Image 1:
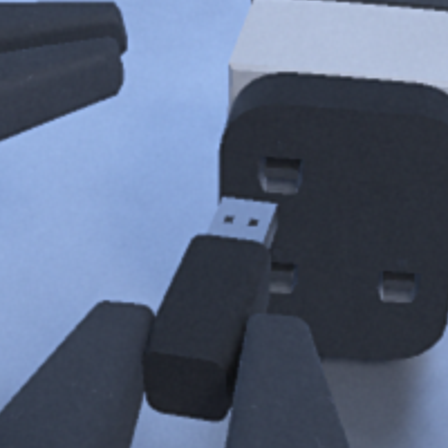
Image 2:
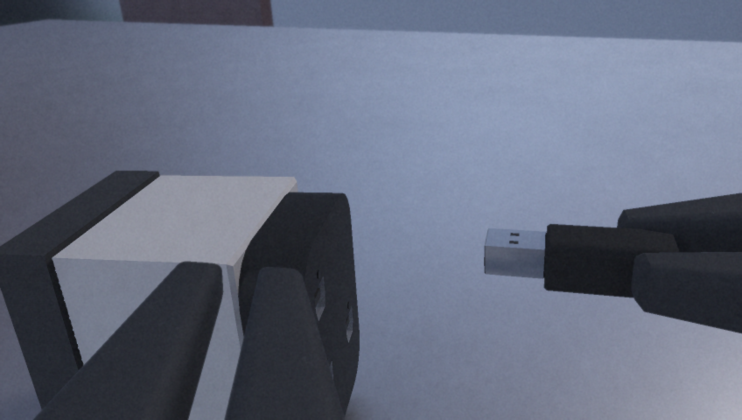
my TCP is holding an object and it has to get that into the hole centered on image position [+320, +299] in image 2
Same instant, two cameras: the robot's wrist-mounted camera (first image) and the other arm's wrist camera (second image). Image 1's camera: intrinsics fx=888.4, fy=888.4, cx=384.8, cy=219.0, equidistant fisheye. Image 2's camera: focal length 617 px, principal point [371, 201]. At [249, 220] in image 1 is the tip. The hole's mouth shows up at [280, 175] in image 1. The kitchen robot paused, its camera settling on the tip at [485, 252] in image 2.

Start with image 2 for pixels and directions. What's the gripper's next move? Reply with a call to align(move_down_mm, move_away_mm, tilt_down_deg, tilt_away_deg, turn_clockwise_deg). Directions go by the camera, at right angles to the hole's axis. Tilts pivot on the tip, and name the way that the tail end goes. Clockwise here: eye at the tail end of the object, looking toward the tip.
align(11.7, 8.6, -3, 5, 0)

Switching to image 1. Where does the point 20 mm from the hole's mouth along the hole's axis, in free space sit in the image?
[269, 235]

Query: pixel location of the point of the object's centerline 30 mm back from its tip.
[197, 355]

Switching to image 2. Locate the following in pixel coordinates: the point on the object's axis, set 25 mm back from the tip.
[613, 261]

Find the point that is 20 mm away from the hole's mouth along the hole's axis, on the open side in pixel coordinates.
[406, 303]

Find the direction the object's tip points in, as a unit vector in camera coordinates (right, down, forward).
[-0.96, -0.05, 0.26]

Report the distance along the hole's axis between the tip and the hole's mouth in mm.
37.3 mm

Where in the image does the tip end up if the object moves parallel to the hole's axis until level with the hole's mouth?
[313, 246]

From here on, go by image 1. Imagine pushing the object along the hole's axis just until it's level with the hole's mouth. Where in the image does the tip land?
[275, 107]

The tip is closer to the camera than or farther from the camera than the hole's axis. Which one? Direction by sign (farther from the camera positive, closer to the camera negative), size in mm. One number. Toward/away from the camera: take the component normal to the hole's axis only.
-14.1

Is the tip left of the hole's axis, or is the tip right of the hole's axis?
left

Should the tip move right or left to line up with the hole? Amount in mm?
right, 3.5 mm
